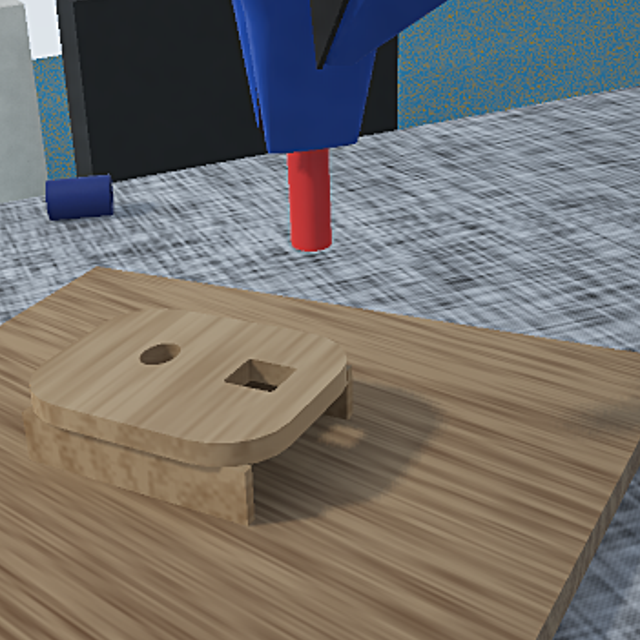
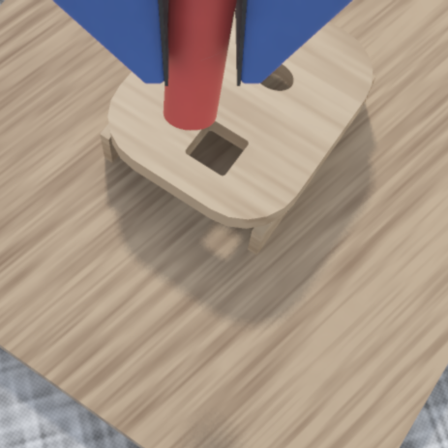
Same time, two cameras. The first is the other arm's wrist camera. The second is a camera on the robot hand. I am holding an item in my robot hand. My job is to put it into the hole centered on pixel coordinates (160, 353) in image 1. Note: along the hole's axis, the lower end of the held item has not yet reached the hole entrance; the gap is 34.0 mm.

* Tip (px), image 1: [311, 242]
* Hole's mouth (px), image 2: [272, 74]
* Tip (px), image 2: [190, 114]
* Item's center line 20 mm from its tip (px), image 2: [196, 56]
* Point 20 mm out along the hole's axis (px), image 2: [282, 27]
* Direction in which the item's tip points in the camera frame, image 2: [-0.08, 0.34, 0.94]
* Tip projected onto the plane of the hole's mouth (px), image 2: [188, 185]
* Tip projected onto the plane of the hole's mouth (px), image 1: [315, 386]
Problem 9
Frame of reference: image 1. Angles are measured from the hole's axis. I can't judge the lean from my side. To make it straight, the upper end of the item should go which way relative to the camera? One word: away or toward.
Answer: toward
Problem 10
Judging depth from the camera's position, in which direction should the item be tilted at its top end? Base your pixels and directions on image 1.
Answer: Toward the camera's position
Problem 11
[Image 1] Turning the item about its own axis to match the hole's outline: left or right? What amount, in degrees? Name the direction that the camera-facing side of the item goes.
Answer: 34° left
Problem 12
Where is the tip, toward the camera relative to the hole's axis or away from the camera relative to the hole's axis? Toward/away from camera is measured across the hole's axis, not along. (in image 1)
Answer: Toward
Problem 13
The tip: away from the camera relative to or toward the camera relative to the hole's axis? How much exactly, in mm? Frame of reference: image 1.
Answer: 21.0 mm toward
